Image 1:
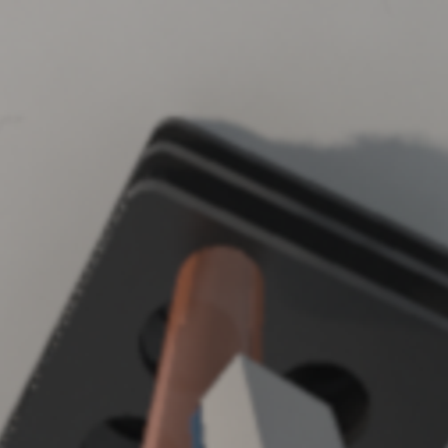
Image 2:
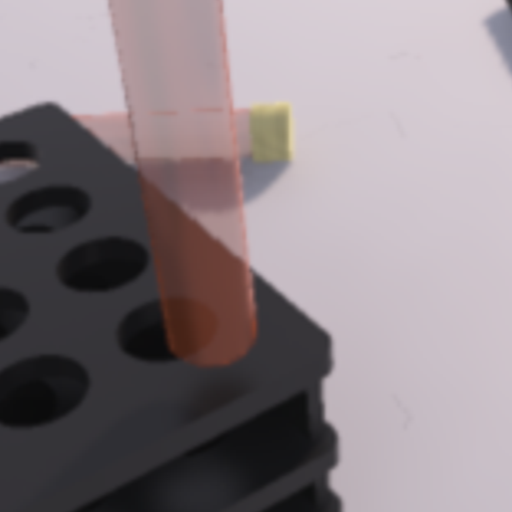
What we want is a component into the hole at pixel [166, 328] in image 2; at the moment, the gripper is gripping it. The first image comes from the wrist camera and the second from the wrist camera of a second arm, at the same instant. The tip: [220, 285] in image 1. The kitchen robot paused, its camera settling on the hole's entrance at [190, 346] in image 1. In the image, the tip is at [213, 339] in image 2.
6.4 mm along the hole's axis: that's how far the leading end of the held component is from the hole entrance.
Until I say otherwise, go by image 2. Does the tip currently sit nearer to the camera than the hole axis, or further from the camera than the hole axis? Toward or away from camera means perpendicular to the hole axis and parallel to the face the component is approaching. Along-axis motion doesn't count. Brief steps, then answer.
Image 2: tip at [213, 339], hole at [166, 328]
Image 1: tip at [220, 285], hole at [190, 346]
Let g be the gap along the axis, d the offset away from image 2's camera, and s the offset to the right in image 2
s ≈ 6.7 mm
In image 2 it looks -2.9 mm out along the axis: 0.78 g + 0.62 d - 0.02 s = -2.9
In image 1 it looks 2.9 mm across the axis (right is positive): -0.64 d - 0.77 s = 2.9
Solving: g = 6.5 mm, d = -12.6 mm
Final answer: Nearer
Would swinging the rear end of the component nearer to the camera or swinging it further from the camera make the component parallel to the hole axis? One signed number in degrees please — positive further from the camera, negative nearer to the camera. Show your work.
Tip at [213, 339]
50 mm back along its center line: [167, 16]
If it were straight, that would be at [160, 11]
The difference has a component of 5.8 px nearer to the camera
At about 3.5 px/mm, that's 5.8 / 3.5 = 1.7 mm
Its rear end leans asin(1.7 / 50) = 2° that way, so its tip points further from the camera
Final answer: 2
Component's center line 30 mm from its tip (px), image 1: [211, 365]
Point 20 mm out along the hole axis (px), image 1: [179, 405]
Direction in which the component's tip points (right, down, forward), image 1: [0.07, -0.21, 0.98]
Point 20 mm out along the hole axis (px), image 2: [146, 224]
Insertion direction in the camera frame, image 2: [0.08, 0.75, 0.66]
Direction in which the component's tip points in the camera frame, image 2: [0.06, 0.73, 0.68]
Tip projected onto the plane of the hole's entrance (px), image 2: [218, 371]
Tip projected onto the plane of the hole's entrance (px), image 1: [223, 269]
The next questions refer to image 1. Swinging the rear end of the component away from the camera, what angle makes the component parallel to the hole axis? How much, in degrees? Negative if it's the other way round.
2
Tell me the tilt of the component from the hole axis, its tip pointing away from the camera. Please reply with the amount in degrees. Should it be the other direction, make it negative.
2
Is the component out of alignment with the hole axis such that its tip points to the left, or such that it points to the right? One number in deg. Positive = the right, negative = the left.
-1
